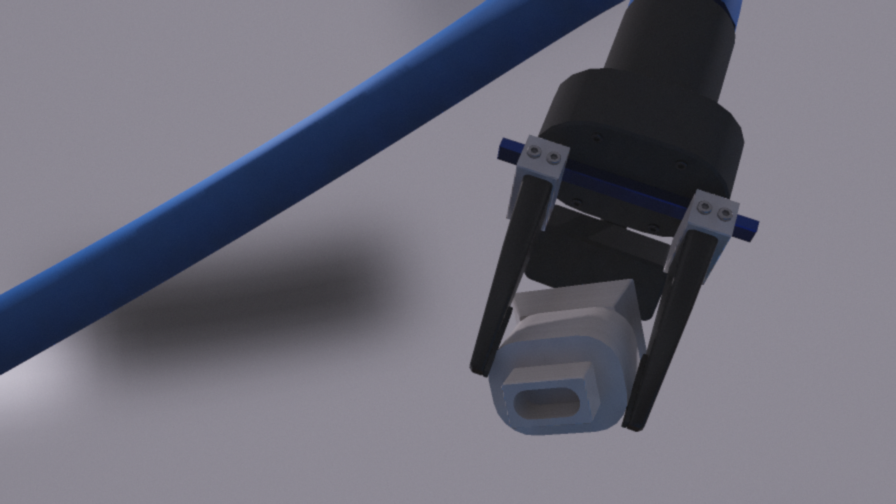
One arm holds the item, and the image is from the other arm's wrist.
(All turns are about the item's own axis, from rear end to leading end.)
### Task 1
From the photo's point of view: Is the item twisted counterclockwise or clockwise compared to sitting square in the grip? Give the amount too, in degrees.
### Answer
29° counterclockwise

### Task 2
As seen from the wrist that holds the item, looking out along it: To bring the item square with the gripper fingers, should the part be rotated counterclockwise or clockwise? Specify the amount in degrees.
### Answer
29° counterclockwise
